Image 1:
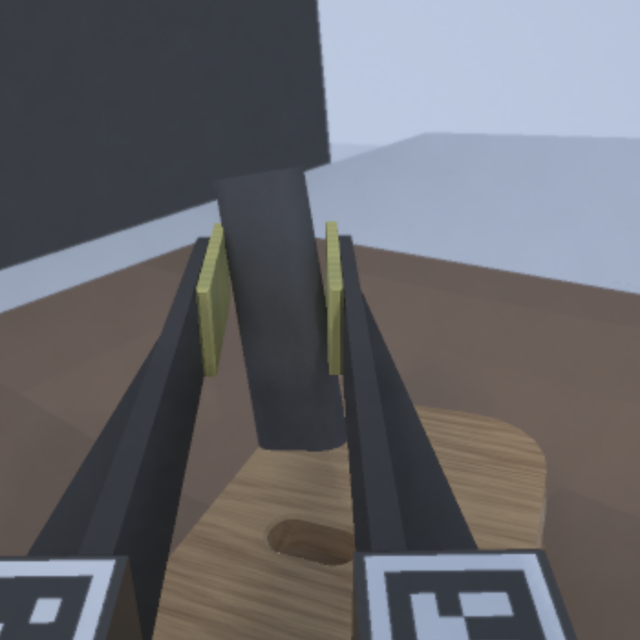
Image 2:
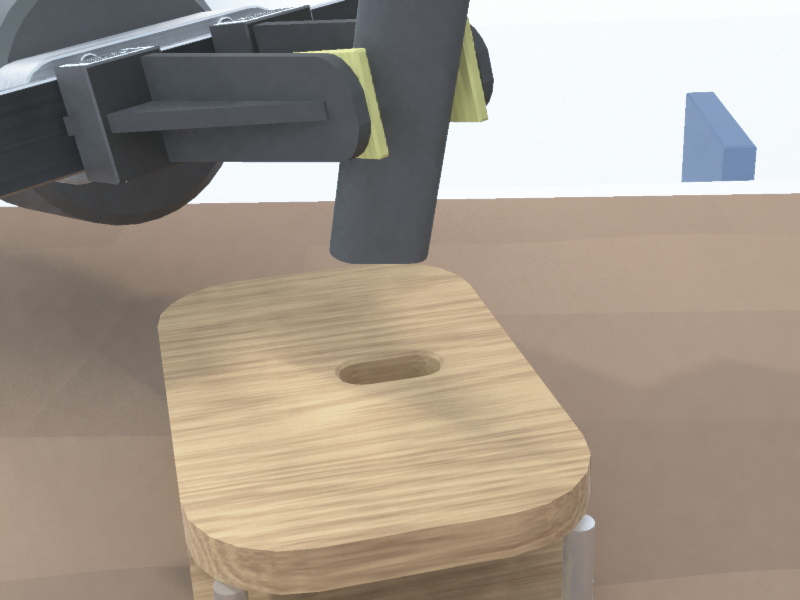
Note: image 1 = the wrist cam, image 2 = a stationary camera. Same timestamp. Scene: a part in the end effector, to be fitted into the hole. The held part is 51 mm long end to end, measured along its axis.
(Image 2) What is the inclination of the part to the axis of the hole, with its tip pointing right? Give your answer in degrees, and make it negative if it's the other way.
-10
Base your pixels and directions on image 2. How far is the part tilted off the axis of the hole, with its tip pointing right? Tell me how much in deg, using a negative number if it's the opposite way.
-10
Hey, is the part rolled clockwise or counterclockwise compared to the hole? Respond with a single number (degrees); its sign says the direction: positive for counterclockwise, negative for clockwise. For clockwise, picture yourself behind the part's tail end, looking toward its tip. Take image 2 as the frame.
+2
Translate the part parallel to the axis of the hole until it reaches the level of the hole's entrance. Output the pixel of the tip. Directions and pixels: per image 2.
(384,364)
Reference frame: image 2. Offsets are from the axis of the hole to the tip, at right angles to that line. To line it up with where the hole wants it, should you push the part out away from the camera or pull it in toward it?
Pull in
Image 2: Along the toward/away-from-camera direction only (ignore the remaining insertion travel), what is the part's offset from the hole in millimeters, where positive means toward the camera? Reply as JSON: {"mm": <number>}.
{"mm": -1.0}
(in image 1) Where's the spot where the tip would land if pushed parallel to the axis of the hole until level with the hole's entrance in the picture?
(313,543)
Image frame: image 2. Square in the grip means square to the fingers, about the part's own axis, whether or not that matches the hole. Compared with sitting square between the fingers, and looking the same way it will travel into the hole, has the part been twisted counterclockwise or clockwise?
clockwise
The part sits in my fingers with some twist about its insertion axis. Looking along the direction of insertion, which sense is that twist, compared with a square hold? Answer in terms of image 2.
Clockwise
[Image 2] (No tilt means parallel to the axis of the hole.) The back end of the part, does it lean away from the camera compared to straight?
No
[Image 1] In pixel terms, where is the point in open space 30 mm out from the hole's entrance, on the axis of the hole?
(298,401)
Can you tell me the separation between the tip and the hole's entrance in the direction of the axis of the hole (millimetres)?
22.5 mm
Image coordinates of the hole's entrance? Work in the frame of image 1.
(312,538)
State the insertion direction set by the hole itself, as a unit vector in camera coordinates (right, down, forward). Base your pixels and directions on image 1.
[0.09, 0.97, 0.21]
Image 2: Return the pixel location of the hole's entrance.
(389,366)
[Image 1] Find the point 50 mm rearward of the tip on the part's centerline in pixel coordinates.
(259,179)
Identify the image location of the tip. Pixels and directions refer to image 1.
(302,440)
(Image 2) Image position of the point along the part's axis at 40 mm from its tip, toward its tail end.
(409,35)
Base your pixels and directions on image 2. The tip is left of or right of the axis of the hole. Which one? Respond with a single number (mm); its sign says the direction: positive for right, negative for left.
-0.9
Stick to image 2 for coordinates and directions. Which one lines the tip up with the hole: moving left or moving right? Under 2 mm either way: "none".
none
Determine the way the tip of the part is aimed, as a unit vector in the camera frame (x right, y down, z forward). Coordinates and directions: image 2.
[-0.13, 0.86, 0.50]
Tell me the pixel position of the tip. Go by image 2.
(378,252)
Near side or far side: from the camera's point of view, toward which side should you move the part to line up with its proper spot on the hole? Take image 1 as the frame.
Far side
